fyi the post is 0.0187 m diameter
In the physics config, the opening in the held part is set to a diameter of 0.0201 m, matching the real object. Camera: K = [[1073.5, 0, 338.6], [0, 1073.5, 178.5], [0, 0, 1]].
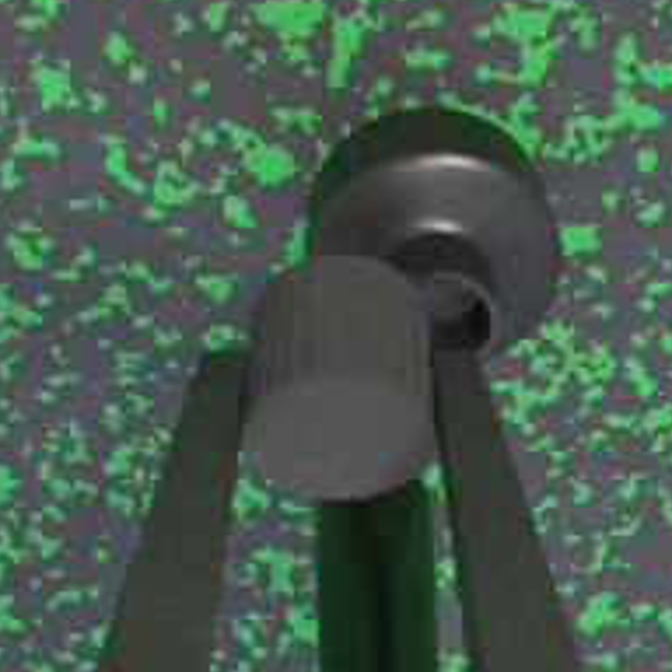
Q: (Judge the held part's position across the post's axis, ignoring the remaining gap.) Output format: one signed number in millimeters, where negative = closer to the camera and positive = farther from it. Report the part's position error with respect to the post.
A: -5.4
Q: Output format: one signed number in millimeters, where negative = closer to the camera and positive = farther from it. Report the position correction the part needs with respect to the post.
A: 5.4
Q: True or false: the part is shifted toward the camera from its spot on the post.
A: True
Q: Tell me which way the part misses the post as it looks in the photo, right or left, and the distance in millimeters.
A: Left, 15.1 millimeters
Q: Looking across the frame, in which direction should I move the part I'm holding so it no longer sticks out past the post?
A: To the right.
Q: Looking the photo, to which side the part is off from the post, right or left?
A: Left
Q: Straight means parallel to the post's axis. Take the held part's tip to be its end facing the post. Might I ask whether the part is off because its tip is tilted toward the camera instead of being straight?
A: Yes
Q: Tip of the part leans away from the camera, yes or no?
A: No
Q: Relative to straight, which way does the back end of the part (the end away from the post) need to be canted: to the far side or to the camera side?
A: Camera side
